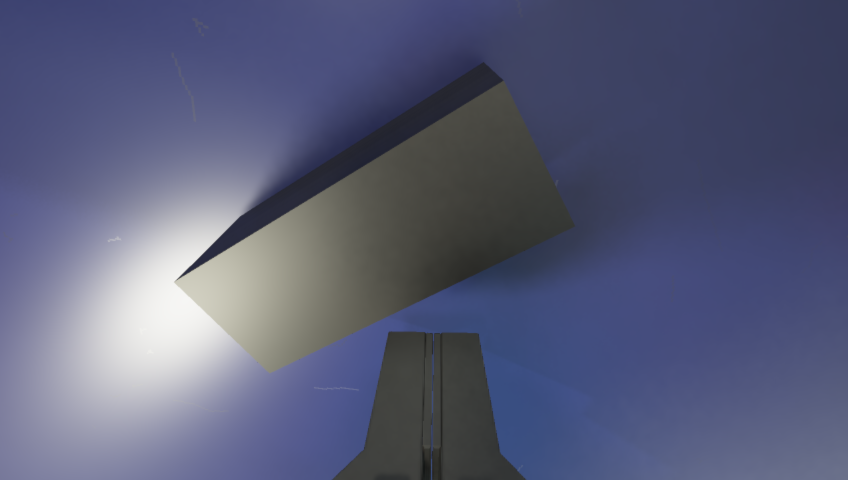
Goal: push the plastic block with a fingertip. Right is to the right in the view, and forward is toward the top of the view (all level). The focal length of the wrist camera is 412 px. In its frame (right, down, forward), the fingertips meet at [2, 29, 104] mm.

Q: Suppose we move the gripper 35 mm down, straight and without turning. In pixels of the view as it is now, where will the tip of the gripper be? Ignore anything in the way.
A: [434, 277]

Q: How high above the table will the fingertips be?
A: -14 mm

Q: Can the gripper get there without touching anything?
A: No
